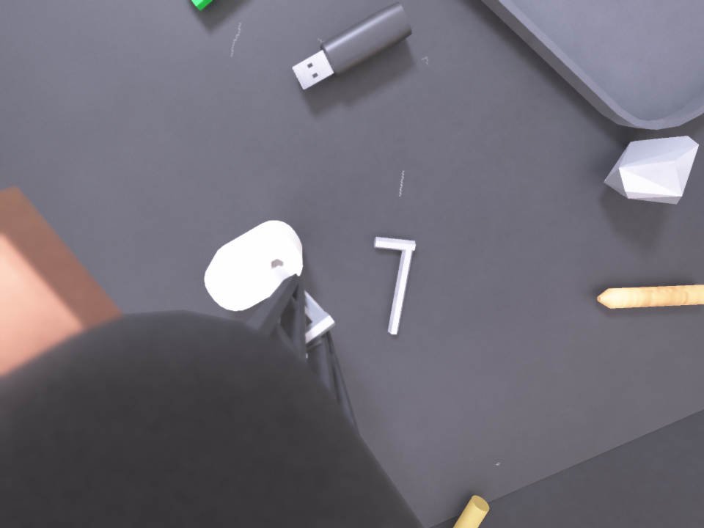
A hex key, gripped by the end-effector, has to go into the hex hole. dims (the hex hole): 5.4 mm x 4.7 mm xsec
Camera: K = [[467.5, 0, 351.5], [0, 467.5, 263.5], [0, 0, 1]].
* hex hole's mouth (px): [277, 265]
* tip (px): [278, 271]
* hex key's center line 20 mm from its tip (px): [298, 294]
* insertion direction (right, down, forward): [-0.10, -0.33, 0.94]
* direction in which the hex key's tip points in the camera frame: [-0.46, -0.36, 0.81]
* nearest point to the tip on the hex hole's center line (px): [276, 272]
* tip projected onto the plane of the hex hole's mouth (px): [279, 264]

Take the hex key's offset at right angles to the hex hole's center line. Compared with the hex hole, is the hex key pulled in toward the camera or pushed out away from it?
Pulled in

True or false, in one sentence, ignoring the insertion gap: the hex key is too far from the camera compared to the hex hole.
False, it is not too far from the camera.

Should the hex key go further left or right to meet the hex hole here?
left

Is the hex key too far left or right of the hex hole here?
right

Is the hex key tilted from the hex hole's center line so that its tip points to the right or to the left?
left

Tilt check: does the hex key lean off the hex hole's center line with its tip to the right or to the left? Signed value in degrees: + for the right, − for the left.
-22
